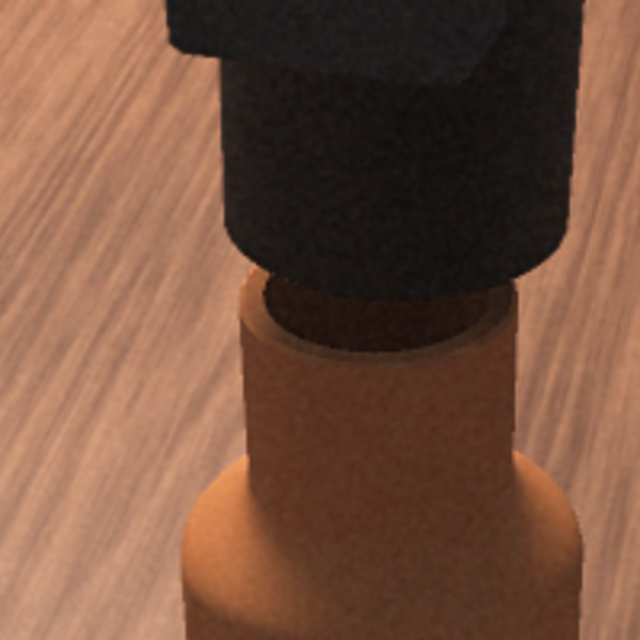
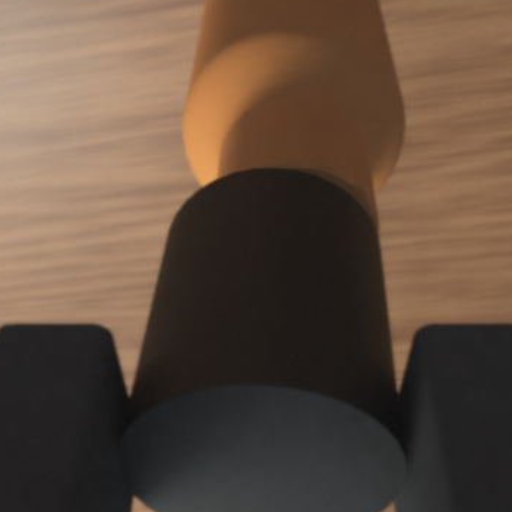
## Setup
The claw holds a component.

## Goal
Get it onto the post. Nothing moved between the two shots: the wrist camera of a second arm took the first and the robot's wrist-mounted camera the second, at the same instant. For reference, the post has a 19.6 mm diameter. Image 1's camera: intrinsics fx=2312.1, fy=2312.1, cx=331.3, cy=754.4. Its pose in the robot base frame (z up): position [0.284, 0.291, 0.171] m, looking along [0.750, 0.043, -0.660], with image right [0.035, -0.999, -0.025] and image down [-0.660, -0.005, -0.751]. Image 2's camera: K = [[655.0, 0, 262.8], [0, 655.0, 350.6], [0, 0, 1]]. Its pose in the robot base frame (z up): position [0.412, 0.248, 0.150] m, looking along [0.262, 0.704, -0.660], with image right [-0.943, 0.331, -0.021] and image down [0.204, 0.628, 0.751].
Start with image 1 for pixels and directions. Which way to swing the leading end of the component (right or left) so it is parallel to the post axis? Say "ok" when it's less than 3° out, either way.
ok
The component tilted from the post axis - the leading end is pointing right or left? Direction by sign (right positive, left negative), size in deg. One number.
-1
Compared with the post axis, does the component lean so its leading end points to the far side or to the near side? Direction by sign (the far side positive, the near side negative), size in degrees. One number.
-1
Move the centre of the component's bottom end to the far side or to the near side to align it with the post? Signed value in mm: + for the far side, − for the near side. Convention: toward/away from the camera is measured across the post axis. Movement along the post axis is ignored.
-2.2
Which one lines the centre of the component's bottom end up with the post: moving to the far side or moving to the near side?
near side
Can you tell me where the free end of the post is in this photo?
(377, 291)
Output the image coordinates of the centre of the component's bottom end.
(395, 218)
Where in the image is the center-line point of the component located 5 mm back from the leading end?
(397, 150)
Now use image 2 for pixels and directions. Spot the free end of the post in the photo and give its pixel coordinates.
(295, 237)
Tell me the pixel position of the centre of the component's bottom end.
(272, 259)
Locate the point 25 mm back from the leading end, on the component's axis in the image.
(262, 447)
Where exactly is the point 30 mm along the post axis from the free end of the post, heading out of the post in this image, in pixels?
(298, 459)
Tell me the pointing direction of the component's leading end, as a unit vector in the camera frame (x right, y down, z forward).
[0.05, -0.74, 0.67]
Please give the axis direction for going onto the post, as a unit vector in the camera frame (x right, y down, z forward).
[0.02, -0.75, 0.66]
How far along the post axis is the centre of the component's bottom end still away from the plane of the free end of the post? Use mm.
4.5 mm
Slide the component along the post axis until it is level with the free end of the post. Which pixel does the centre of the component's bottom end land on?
(273, 234)
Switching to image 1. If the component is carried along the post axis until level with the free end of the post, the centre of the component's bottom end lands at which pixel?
(396, 275)
